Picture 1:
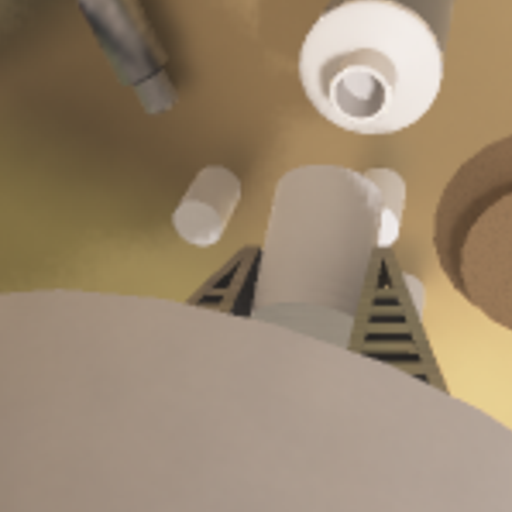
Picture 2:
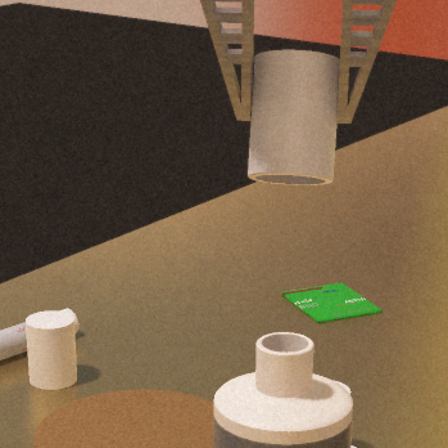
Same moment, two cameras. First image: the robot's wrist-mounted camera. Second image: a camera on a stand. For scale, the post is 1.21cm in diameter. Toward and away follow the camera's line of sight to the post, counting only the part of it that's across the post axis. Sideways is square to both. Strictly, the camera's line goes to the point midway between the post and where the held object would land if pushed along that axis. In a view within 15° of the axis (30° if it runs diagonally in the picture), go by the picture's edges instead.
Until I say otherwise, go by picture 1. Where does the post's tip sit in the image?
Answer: x=359, y=95

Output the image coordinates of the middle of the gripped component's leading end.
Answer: x=329, y=197

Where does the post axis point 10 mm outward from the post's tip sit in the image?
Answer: x=351, y=116

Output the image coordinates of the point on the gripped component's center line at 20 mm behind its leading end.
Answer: x=311, y=309

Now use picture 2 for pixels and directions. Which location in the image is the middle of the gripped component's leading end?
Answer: x=290, y=179

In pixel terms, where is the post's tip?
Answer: x=285, y=342

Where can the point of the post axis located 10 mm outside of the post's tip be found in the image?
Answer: x=286, y=298

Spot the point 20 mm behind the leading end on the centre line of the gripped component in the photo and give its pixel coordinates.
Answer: x=296, y=77

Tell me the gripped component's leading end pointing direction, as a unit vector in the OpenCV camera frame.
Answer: [-0.06, 0.99, 0.09]

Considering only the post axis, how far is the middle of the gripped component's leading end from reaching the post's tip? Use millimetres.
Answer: 34.1 mm

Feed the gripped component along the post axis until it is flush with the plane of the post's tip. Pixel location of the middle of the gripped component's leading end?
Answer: x=285, y=337

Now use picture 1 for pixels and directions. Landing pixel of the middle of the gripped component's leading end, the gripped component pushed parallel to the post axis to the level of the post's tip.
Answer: x=361, y=108

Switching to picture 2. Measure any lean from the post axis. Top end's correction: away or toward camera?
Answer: toward

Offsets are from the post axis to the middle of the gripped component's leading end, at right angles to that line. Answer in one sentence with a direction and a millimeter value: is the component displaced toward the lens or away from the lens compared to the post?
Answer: It is displaced 2.8 mm away from the lens.

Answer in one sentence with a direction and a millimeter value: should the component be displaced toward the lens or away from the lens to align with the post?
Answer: It should be displaced 2.8 mm toward the lens.

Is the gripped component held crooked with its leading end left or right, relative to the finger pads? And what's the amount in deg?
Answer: Left, 1°

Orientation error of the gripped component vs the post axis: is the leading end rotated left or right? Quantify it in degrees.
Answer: Left, 2°

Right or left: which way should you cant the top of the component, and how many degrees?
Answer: Left, 2 degrees
